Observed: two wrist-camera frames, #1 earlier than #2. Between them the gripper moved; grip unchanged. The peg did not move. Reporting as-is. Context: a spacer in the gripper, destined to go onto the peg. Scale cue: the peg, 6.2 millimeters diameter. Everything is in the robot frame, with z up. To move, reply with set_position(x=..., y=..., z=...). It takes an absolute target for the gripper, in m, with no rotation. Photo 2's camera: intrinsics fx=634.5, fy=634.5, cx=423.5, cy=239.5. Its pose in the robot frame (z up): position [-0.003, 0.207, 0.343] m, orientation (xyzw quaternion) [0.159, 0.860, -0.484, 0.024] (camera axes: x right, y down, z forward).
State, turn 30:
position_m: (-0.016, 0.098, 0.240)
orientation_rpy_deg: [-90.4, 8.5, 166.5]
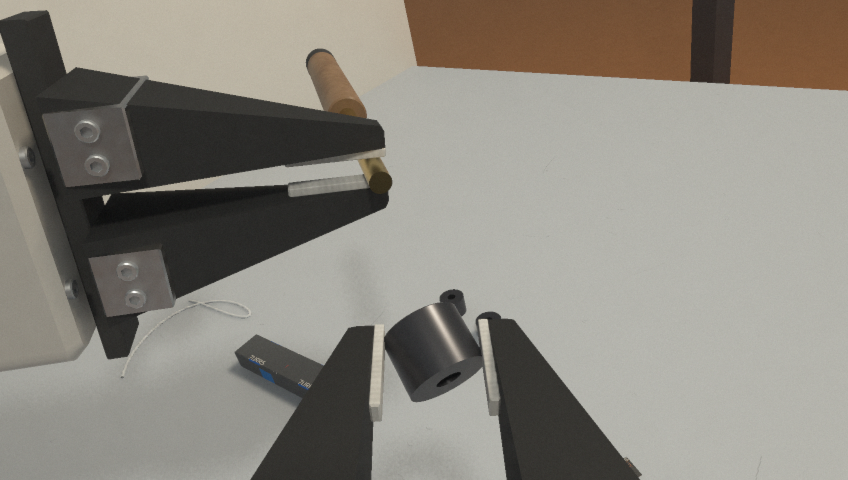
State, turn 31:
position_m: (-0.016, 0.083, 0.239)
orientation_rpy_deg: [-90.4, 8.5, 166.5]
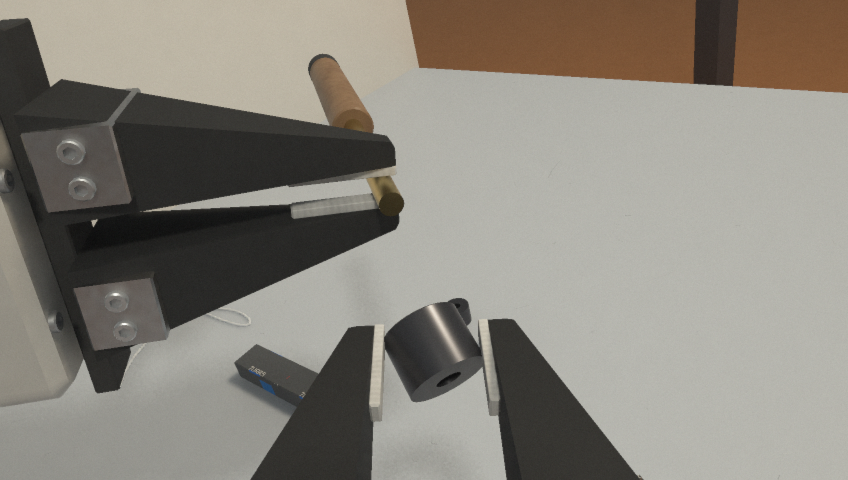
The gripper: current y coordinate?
0.083
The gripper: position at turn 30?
(-0.016, 0.098, 0.240)
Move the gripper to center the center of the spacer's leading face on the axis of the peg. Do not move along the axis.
set_position(x=-0.018, y=0.081, z=0.270)
